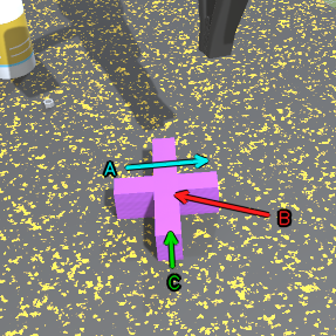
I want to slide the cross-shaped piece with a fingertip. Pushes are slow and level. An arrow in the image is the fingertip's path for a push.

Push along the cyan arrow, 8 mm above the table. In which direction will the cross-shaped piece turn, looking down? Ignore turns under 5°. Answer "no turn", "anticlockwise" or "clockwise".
clockwise
